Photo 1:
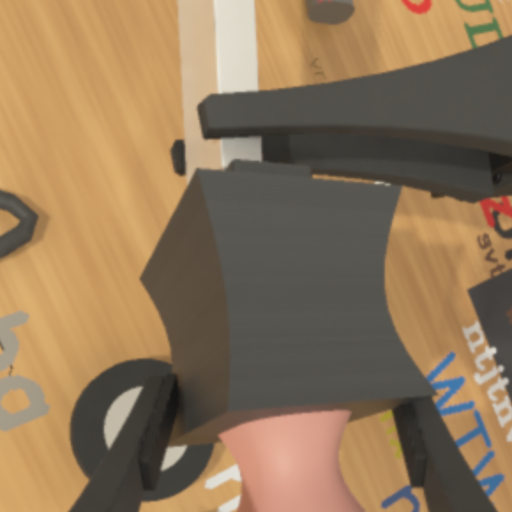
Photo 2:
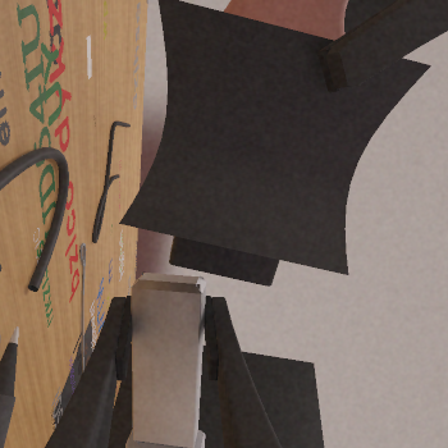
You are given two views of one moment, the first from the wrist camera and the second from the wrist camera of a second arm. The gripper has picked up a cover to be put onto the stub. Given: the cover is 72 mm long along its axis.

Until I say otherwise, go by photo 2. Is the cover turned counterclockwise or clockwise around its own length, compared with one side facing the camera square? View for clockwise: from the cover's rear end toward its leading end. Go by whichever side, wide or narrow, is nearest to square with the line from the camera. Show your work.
Across its leading end, its midline runs from (169, 255) to (266, 276)
Square to the camera, that would run from (170, 253) to (267, 278)
So it's rolled about 7° counterclockwise
=> counterclockwise

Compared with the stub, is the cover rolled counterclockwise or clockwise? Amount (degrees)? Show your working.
Across its leading end, its midline runs from (169, 255) to (266, 276)
Matched to the stub, that would run from (170, 253) to (267, 278)
So it's rolled about 8° counterclockwise
=> 8° counterclockwise

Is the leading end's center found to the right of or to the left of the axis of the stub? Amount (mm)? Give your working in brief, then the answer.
Leading end at (218, 265), stub at (169, 278)
Gap along the axis ≈ 4.4 mm
Pushed straight on, it lands at (217, 281)
Its miss has a component of 47.8 px right
Scale that way ≈ 3.61 px/mm
Offset = 47.8 / 3.61 = 13.2 mm
=> 13.2 mm right

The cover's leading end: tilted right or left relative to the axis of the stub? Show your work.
Leading end at (218, 265)
50 mm back along its center line: (274, 58)
If it were straight, that would be at (232, 53)
The difference has a component of 41.5 px right
At about 4.41 px/mm, that's 41.5 / 4.41 = 9.4 mm
Its rear end leans asin(9.4 / 50) = 11° that way, so its leading end points left
=> left

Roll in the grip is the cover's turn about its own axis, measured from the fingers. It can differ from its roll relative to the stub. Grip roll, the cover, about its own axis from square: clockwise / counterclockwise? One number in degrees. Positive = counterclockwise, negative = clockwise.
-25

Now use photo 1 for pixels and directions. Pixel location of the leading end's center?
(250, 193)

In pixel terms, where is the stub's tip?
(224, 191)

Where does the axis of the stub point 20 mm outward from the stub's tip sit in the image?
(228, 274)

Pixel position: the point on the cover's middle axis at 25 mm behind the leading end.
(265, 301)

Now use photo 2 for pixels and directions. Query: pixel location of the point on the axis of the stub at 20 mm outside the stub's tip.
(171, 204)

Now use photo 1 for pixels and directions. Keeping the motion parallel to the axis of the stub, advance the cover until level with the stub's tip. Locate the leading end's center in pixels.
(249, 173)

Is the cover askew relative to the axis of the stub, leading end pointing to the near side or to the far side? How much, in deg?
10° to the far side

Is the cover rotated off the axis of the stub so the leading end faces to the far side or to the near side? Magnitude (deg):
10° to the far side
